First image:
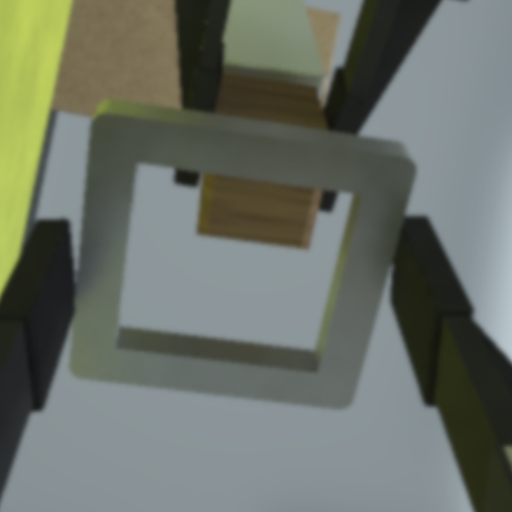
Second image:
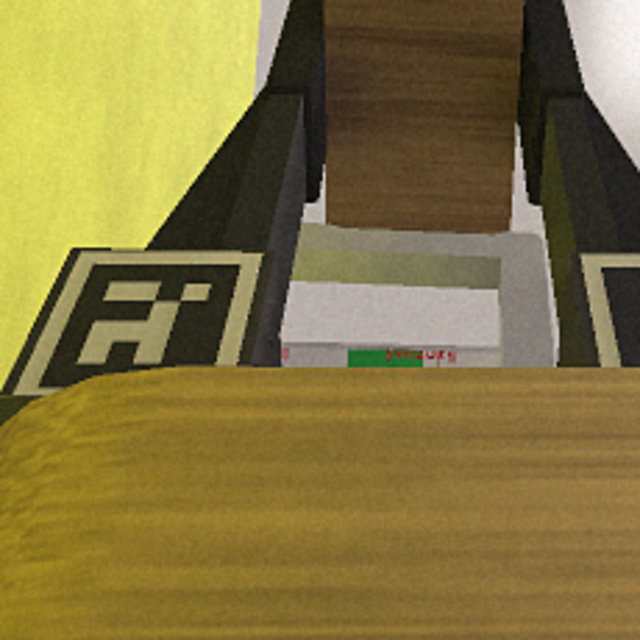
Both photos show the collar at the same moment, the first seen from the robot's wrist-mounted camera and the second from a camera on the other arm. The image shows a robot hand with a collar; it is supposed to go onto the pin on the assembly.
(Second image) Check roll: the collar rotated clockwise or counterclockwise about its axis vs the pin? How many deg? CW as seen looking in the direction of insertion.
0 degrees

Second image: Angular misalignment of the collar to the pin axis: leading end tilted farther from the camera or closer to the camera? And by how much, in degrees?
0 degrees

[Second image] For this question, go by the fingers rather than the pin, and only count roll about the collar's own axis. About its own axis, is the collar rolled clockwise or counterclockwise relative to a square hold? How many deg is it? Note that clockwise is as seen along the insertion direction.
9 degrees clockwise

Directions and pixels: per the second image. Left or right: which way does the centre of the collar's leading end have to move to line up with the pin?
right

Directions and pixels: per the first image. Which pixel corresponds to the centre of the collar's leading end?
[233, 254]

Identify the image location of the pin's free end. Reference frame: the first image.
[262, 197]

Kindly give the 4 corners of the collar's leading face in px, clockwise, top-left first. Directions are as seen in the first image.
[98, 95], [412, 142], [346, 387], [74, 354]

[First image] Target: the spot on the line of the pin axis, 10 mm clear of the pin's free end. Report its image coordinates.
[264, 222]

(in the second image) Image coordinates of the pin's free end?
[423, 189]

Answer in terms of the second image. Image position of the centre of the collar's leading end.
[381, 327]

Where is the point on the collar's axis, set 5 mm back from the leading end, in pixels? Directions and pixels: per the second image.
[380, 356]

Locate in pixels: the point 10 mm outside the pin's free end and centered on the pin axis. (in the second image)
[421, 252]

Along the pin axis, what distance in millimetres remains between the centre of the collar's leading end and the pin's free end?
23 mm

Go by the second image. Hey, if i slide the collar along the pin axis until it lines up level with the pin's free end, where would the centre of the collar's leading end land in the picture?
[383, 188]

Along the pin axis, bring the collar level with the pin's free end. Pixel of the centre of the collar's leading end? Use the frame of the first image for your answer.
[234, 192]
